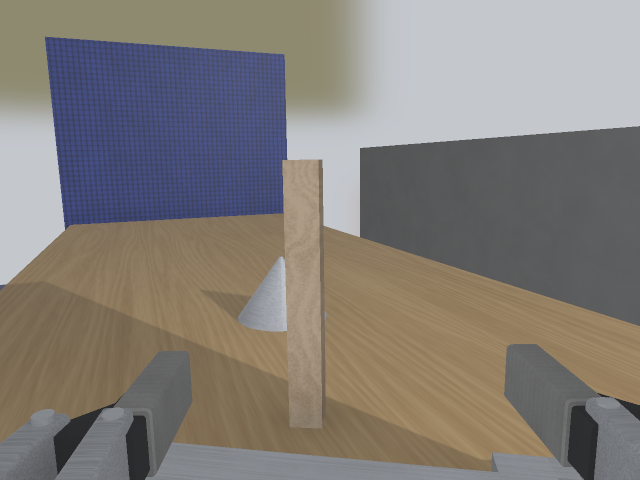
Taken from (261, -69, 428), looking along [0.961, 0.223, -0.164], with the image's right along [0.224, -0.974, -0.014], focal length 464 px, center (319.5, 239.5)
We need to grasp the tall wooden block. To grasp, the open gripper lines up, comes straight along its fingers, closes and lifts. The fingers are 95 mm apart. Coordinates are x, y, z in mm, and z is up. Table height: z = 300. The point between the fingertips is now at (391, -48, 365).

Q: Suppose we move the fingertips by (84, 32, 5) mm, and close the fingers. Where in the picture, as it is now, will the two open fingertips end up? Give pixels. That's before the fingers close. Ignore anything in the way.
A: (215, 286) and (409, 282)

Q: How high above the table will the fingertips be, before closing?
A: 69 mm

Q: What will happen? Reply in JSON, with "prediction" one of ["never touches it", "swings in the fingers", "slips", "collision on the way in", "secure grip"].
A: {"prediction": "secure grip"}
